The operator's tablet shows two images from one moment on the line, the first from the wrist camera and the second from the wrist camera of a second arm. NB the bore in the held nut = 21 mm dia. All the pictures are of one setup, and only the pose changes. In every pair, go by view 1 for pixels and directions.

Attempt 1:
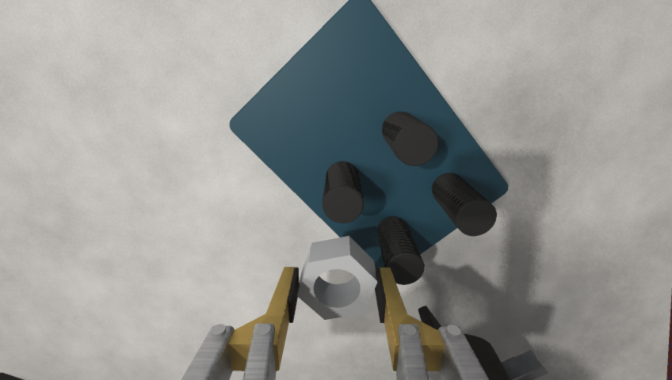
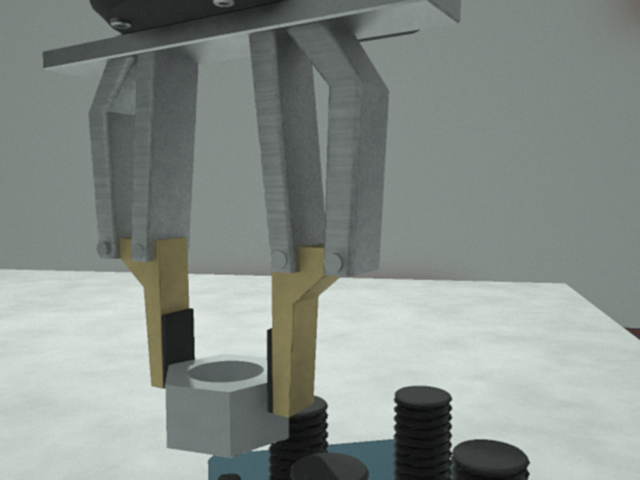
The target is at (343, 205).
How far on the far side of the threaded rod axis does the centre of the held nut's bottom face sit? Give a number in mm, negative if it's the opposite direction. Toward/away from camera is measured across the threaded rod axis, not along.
32.5
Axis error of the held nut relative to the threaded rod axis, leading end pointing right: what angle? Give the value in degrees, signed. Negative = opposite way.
0
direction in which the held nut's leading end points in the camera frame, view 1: [-0.01, -0.35, 0.94]

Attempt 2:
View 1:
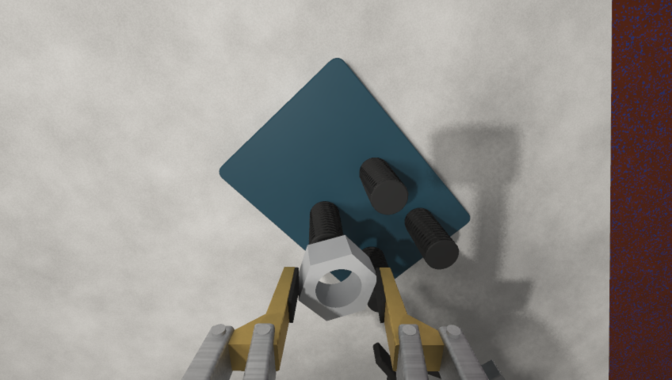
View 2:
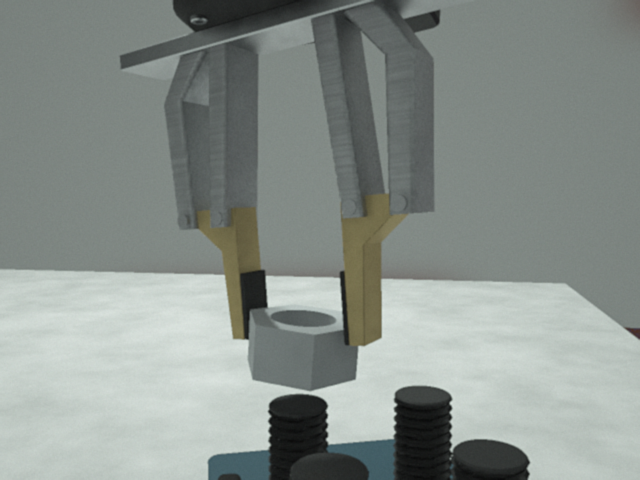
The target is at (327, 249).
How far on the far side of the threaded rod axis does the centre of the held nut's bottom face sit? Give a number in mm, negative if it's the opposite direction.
2.6
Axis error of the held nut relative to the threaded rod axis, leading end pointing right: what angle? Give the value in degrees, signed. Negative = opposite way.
-5
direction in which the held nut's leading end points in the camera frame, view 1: [-0.18, -0.36, 0.92]

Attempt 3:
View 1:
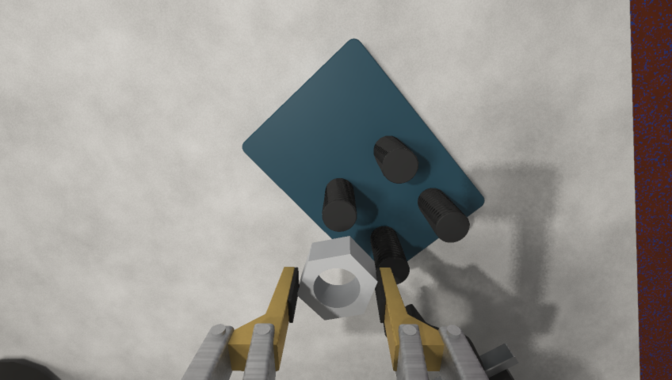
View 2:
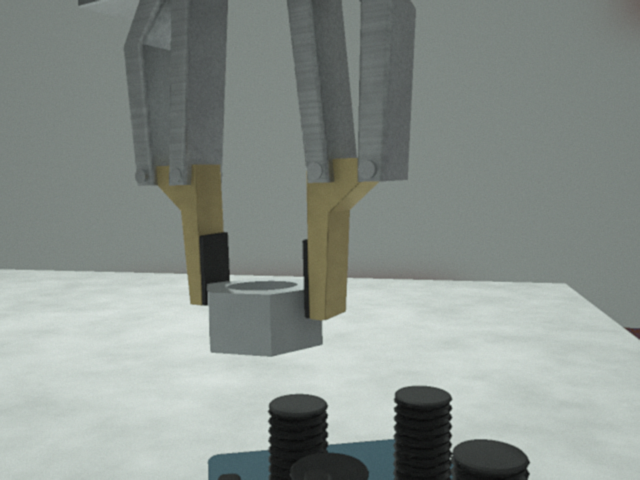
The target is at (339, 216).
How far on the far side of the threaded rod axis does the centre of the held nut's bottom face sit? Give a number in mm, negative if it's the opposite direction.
17.1
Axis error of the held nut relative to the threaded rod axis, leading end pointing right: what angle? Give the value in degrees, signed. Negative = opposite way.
1
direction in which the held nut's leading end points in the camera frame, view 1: [0.01, -0.32, 0.95]

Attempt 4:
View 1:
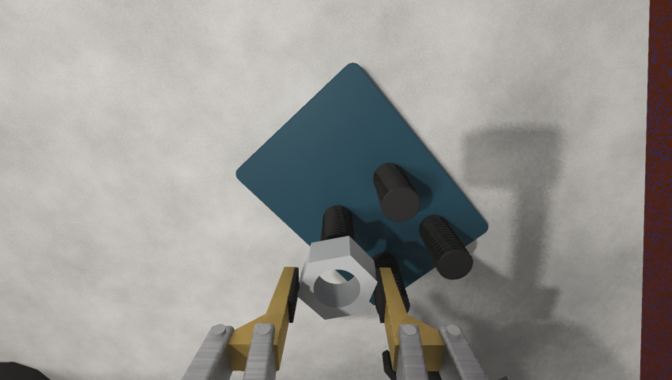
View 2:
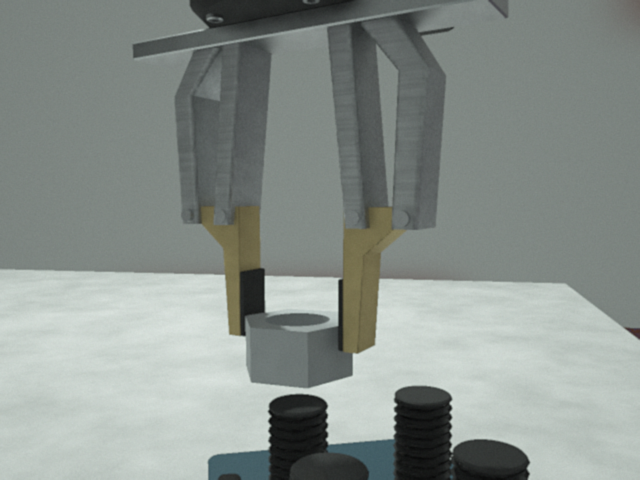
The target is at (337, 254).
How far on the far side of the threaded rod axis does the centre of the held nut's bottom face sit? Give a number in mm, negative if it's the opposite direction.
0.0
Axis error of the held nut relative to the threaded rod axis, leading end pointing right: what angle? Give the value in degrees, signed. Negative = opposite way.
0
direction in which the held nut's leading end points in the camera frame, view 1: [-0.01, -0.36, 0.93]

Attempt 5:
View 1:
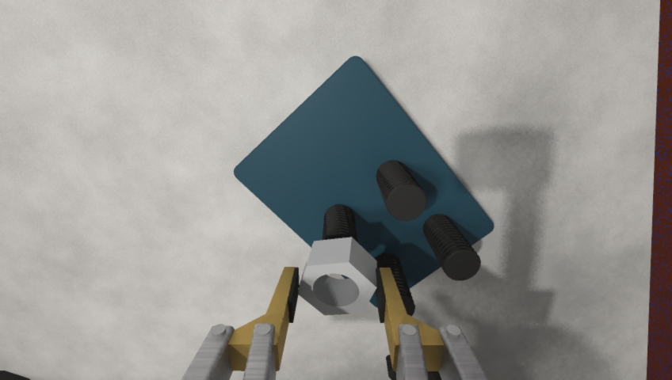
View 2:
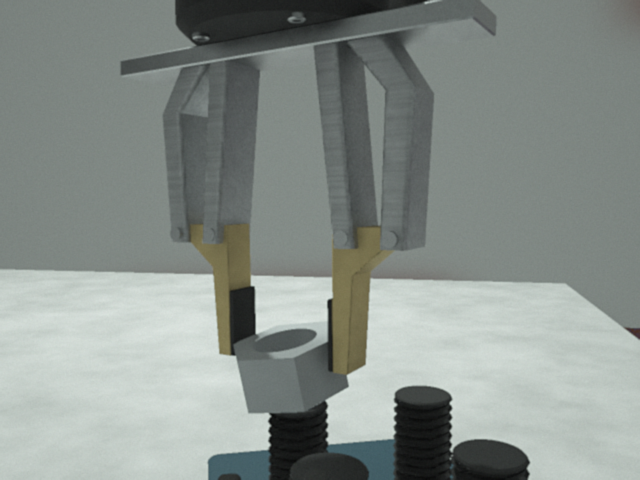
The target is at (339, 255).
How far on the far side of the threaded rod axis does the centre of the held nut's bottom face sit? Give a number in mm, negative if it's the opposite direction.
1.8
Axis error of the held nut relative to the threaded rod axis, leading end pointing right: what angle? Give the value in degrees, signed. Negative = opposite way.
7
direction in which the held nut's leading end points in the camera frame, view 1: [0.10, -0.50, 0.86]

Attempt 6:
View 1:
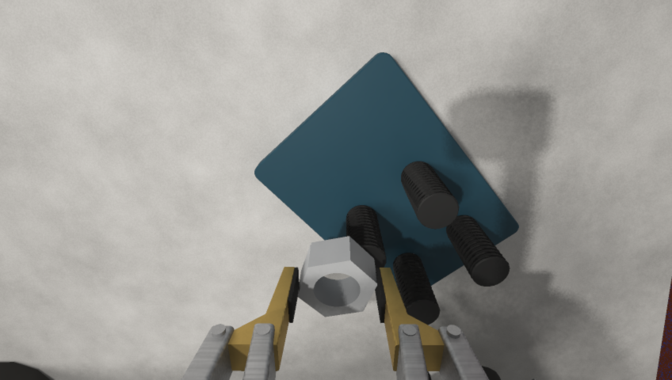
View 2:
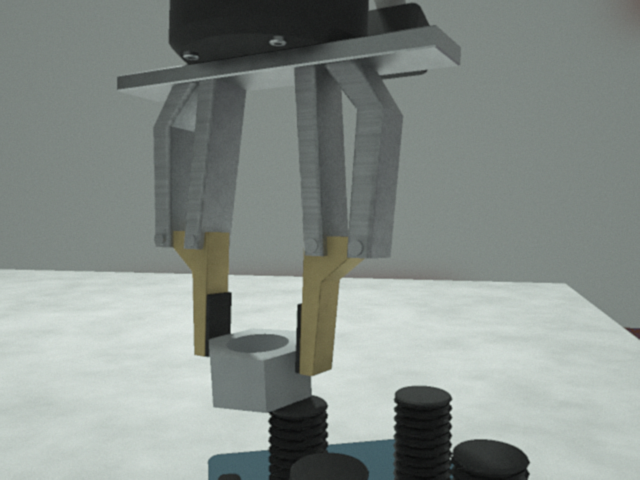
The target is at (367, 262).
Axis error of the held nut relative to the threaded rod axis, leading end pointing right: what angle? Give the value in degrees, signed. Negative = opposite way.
0
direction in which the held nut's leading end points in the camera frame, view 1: [-0.01, -0.48, 0.88]
